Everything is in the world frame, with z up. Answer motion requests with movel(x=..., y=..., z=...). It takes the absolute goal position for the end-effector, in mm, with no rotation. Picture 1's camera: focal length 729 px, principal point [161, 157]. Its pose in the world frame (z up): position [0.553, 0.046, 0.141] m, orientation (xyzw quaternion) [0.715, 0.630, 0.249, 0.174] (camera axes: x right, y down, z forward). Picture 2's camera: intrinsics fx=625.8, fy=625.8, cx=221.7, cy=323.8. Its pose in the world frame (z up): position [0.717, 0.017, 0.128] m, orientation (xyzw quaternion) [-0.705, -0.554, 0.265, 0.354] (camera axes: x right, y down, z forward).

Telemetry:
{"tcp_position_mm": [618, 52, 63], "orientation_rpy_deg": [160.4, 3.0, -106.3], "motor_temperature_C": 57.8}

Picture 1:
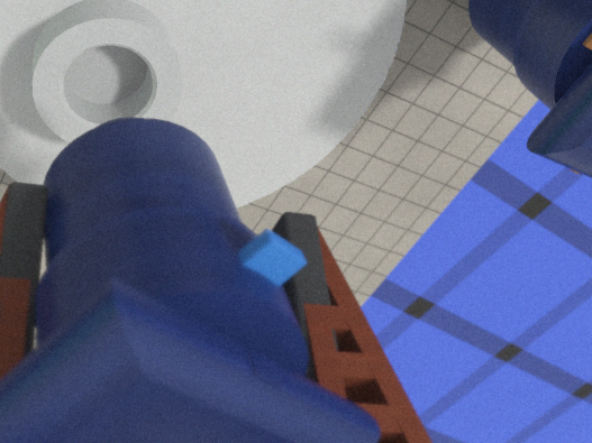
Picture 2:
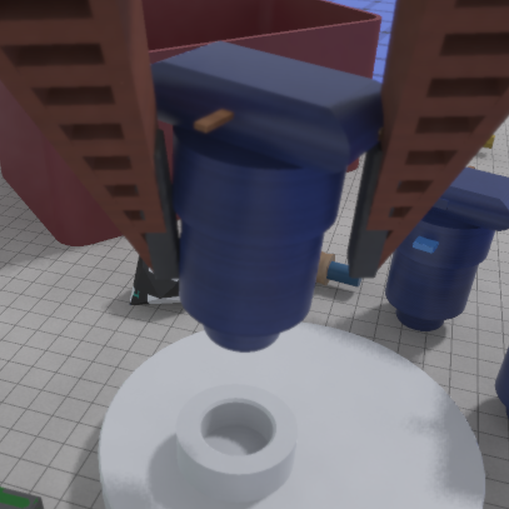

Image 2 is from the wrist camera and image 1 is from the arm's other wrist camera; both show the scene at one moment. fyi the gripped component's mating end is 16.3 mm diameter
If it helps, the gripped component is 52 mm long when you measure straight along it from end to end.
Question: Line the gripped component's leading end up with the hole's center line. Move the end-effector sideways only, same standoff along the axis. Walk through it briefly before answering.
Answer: Now at [618, 52, 63]
Move by [2, -1, 0]
x: 618 + 2 = 620
y: 52 - 1 = 51
z: 63 + 0 = 63
Answer: movel(x=620, y=51, z=63)

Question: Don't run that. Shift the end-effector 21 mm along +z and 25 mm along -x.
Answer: movel(x=593, y=52, z=84)
